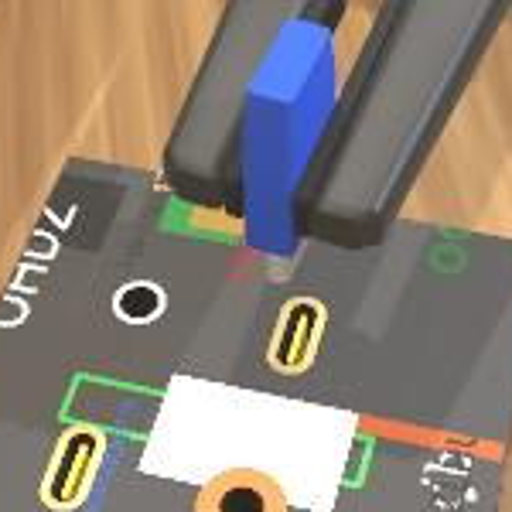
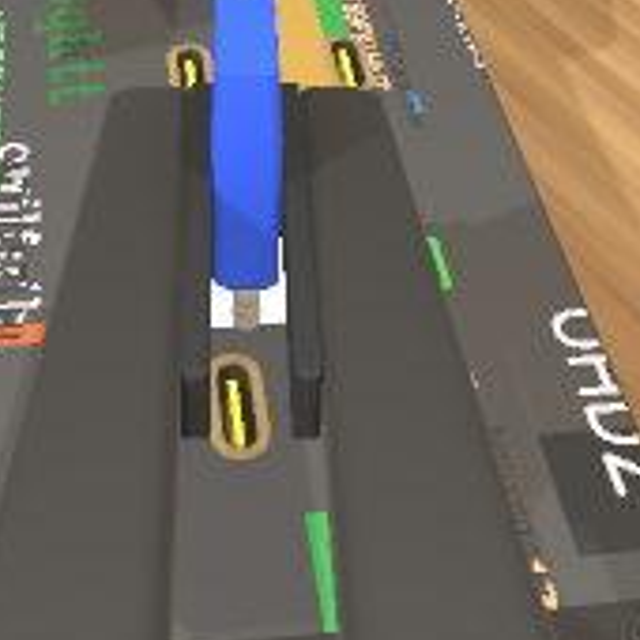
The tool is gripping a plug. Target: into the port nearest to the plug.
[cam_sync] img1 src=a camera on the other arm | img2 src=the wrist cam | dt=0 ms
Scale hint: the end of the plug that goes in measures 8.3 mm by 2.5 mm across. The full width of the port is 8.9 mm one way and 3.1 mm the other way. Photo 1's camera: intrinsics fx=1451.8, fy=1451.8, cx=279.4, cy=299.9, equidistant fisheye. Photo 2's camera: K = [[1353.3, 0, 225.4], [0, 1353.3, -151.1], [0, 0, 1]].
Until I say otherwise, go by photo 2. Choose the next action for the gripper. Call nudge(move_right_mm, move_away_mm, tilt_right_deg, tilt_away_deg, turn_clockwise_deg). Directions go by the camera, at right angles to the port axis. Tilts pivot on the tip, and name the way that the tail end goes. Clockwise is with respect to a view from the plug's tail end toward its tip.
nudge(-0.6, -0.3, 1, 0, -6)
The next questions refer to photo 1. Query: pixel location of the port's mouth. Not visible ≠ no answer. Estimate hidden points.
(297, 334)
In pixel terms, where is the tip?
(289, 255)
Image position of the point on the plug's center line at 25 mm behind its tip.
(290, 83)
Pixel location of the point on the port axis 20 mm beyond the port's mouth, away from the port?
(295, 219)
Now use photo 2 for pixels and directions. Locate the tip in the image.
(245, 291)
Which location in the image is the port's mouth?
(236, 405)
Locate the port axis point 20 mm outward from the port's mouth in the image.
(239, 245)
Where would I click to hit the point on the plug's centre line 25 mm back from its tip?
(246, 60)
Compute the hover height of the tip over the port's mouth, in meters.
0.014 m
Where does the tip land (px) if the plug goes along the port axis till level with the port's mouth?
(243, 402)
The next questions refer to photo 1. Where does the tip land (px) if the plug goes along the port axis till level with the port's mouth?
(291, 335)
